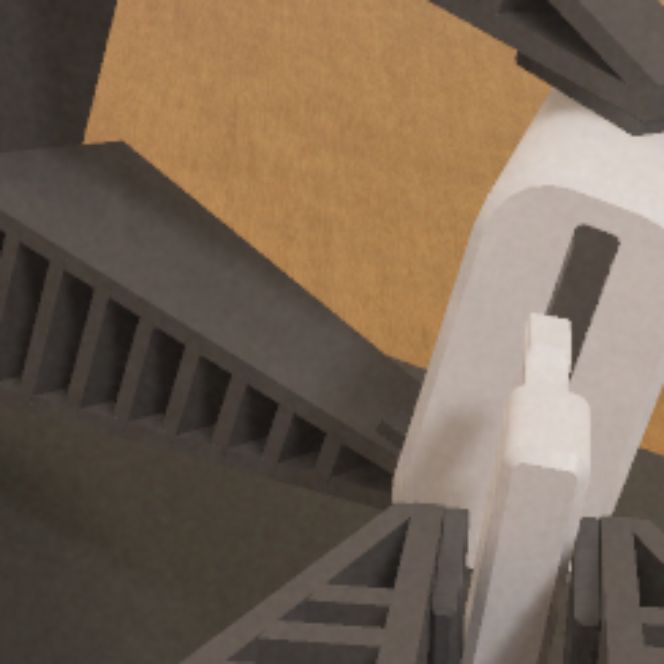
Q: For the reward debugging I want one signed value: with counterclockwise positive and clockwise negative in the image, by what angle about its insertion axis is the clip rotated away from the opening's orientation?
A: 8°

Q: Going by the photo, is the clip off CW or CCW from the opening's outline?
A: It's off 8° CCW.

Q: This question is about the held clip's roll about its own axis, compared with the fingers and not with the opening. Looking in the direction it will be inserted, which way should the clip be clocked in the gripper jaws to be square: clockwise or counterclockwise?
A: Counterclockwise

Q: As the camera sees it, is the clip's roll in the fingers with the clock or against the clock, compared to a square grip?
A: with the clock

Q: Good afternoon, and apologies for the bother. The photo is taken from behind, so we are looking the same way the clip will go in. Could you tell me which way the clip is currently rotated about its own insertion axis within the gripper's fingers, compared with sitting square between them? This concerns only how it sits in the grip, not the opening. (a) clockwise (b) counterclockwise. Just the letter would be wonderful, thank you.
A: a

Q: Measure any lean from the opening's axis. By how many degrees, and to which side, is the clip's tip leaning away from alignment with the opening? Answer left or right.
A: 7 degrees, left

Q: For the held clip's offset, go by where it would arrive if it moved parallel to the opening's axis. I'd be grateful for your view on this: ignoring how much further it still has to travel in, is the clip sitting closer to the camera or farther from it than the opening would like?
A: farther
